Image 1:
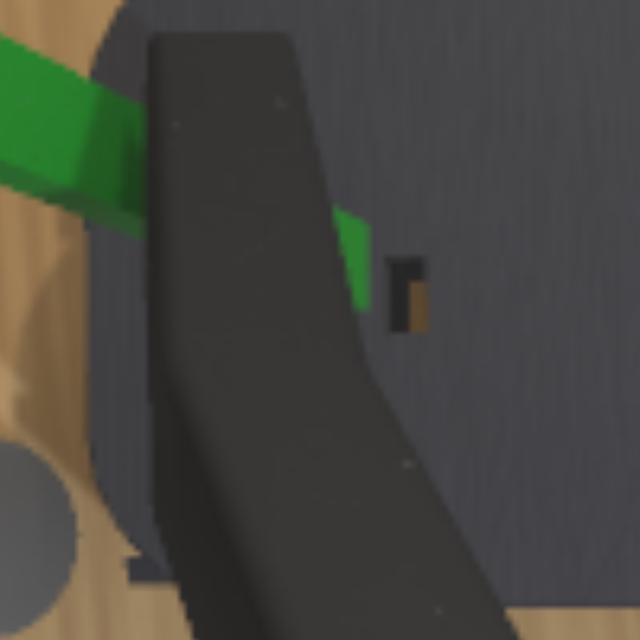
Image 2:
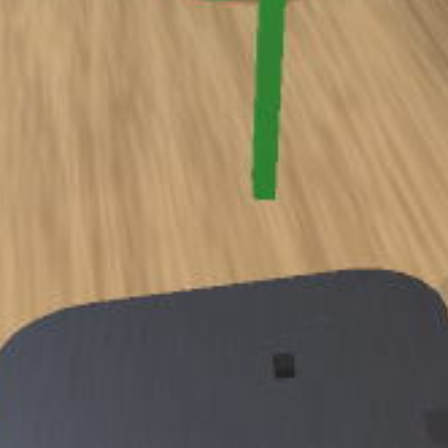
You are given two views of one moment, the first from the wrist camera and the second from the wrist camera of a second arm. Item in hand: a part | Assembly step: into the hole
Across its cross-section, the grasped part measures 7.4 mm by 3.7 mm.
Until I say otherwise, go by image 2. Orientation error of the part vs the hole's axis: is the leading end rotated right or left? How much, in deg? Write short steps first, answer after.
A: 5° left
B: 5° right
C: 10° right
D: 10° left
Leading end at (263, 188)
30 mm back along its center line: (270, 20)
If it were straight, that would be at (236, 19)
The difference has a component of 33.7 px right
At about 6.48 px/mm, that's 33.7 / 6.48 = 5.2 mm
Its upper end leans asin(5.2 / 30) = 10° that way, so its leading end points left
So: D
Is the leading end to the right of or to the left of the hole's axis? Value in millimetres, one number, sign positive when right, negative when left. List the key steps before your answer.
Leading end at (263, 188), hole at (283, 365)
Gap along the axis ≈ 36.9 mm
Pushed straight in, it lands at (290, 359)
Its miss has a component of 7.6 px right
Scale that way ≈ 5.37 px/mm
Offset = 7.6 / 5.37 = 1.4 mm
So: 1.4
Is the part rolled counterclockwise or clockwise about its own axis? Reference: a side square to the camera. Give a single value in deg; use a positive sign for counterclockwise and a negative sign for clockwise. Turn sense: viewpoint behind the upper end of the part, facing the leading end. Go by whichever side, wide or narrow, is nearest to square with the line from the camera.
4
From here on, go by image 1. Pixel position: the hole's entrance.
(406, 295)
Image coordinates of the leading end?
(347, 267)
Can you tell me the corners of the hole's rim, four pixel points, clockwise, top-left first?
(385, 257), (425, 255), (428, 333), (388, 334)
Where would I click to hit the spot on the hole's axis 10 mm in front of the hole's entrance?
(396, 283)
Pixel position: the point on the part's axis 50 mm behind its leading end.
(124, 167)
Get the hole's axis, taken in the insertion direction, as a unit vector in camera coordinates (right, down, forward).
[0.24, 0.25, 0.94]
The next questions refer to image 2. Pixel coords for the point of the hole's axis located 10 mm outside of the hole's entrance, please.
(276, 322)
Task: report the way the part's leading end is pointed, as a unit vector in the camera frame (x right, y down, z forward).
[-0.14, 0.77, 0.62]
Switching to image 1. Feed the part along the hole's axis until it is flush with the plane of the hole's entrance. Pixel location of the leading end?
(393, 312)
